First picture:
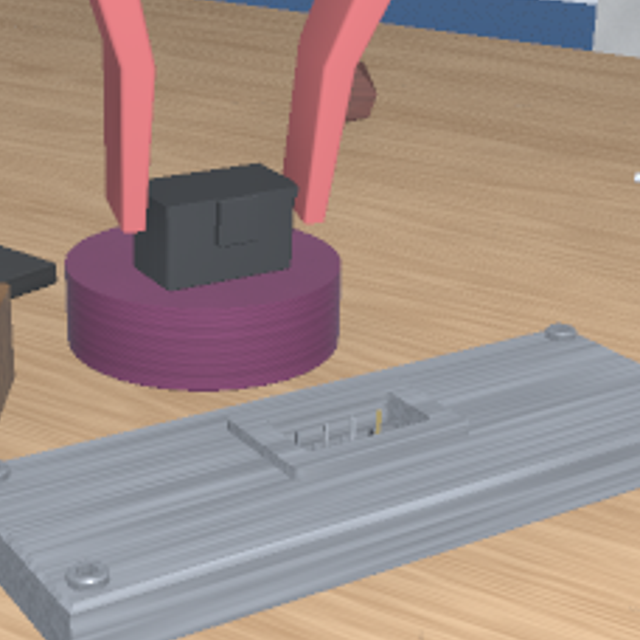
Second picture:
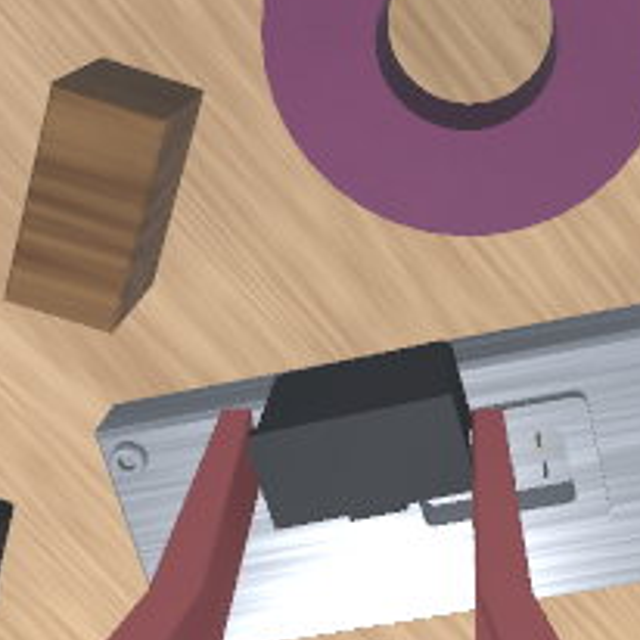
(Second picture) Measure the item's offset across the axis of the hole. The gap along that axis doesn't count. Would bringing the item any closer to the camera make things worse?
Yes

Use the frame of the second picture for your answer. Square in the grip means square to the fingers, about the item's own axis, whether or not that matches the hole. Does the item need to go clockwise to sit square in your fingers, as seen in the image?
Yes

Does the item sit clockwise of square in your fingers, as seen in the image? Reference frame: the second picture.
No

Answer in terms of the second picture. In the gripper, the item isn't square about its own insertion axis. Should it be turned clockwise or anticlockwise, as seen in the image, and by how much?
clockwise, 14°

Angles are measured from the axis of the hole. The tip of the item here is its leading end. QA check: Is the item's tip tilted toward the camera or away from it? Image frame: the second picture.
The tip is tilted 2° toward the camera.

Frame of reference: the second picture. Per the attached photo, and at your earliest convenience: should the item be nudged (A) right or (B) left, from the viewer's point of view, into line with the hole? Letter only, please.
A
